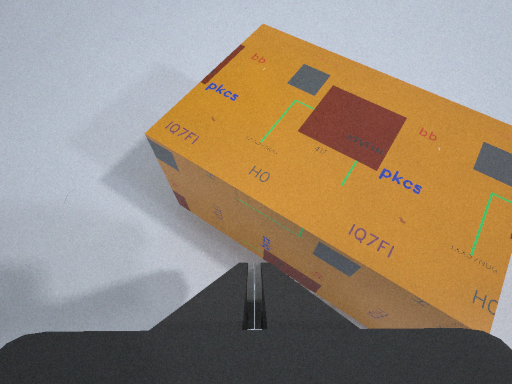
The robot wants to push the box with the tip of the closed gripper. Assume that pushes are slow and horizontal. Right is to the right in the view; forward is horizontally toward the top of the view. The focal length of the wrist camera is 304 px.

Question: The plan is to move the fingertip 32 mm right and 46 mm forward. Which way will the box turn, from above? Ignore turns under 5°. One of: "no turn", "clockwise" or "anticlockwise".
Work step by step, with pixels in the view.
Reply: The push goes from (254, 274) to (325, 169).
In the view, it goes mostly up.
The center of mass is at (326, 177). Projected to the push's height, it's at (337, 149).
The push's line passes through the center of mass.
Pushing up, through the center of mass, slides it with almost no turn.
Answer: no turn

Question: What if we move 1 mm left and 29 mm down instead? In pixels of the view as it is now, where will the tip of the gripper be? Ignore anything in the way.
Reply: (251, 289)

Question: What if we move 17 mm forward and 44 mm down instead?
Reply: (254, 262)

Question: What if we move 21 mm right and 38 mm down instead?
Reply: (297, 293)

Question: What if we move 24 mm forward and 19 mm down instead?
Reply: (254, 232)
